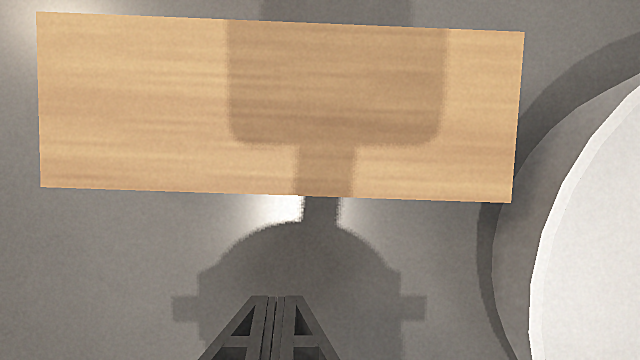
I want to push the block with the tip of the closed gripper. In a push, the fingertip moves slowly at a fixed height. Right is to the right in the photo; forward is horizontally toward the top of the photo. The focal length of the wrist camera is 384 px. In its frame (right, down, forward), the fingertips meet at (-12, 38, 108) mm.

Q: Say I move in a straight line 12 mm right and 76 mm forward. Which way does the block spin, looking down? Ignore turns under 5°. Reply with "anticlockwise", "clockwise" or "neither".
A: anticlockwise
